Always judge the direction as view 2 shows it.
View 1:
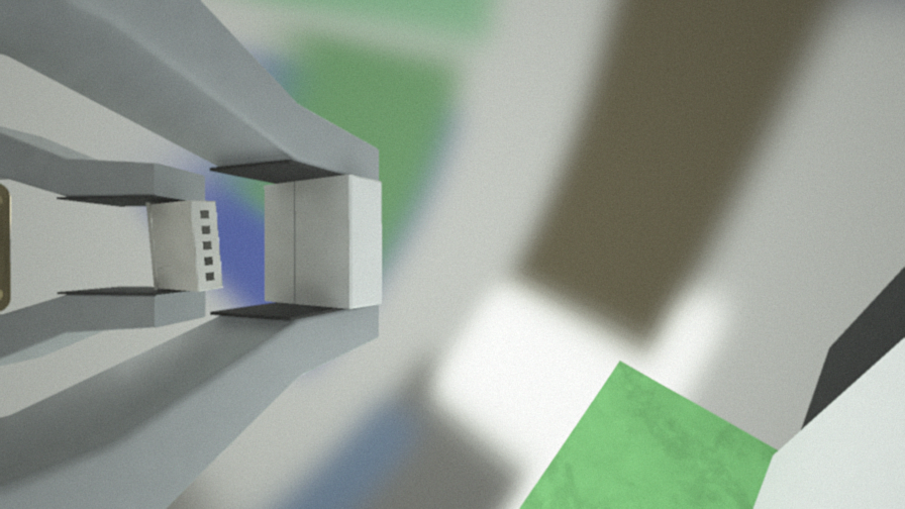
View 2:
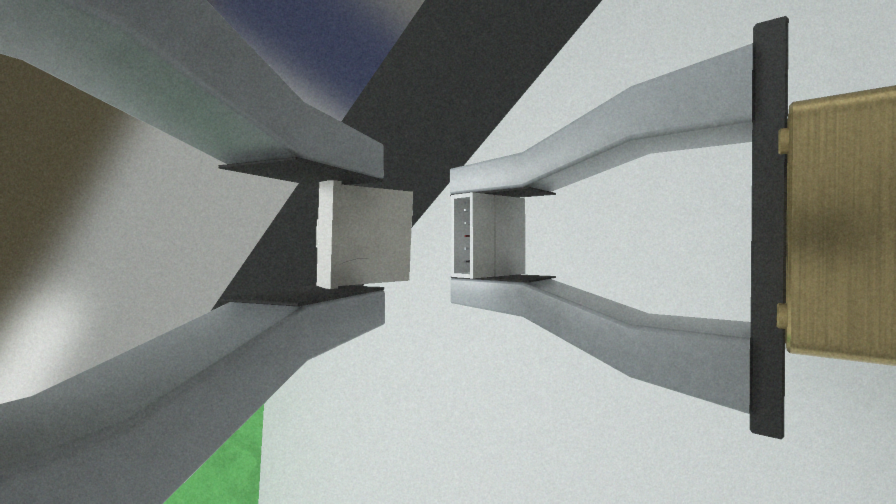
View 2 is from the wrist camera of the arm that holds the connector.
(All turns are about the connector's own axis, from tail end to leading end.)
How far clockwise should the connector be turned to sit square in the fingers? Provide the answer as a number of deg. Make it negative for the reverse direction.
-4.7
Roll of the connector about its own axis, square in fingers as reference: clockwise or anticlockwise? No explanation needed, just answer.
clockwise
